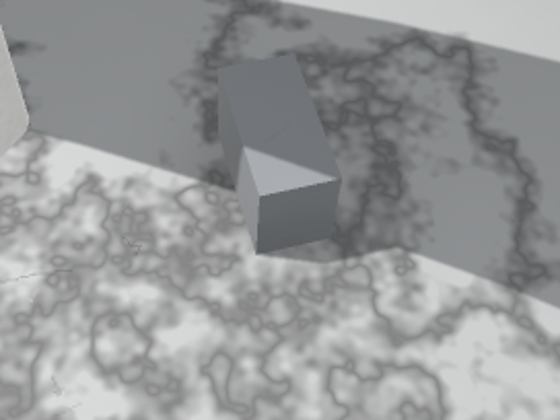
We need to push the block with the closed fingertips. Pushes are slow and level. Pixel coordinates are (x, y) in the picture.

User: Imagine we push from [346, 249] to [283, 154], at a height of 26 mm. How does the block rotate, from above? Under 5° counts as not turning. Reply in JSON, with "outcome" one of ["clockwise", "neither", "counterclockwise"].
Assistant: {"outcome": "neither"}
